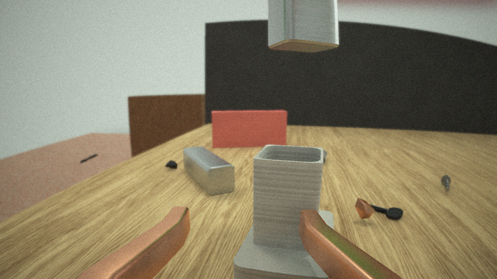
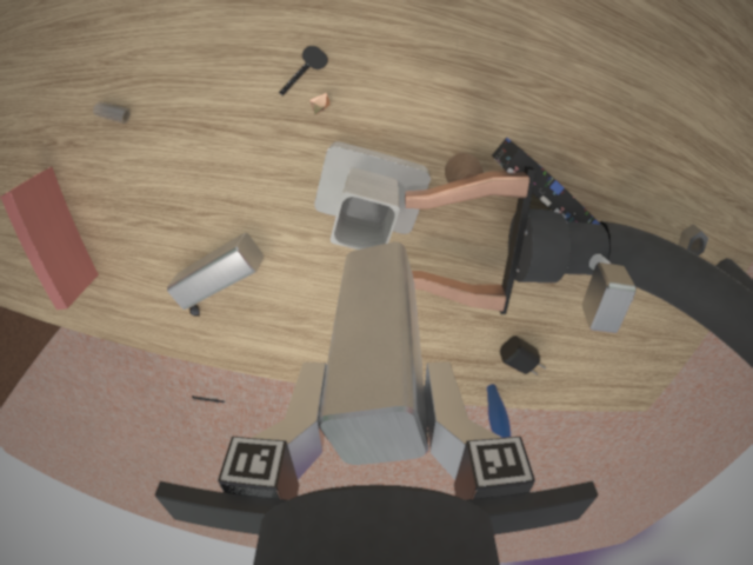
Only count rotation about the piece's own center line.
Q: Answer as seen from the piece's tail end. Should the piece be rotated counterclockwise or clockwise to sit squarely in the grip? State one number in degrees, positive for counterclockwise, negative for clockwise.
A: -15
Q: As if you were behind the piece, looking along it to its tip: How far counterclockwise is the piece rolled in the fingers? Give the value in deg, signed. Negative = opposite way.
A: 15
